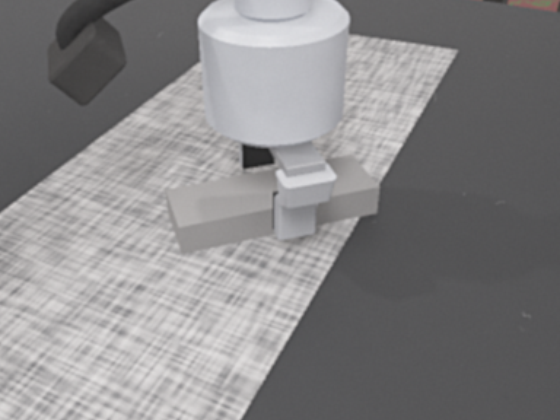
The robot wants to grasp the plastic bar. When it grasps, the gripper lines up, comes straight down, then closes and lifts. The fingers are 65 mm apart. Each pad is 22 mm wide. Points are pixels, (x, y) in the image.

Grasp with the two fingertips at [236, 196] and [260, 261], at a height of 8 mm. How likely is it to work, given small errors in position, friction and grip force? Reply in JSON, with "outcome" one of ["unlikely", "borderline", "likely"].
{"outcome": "unlikely"}
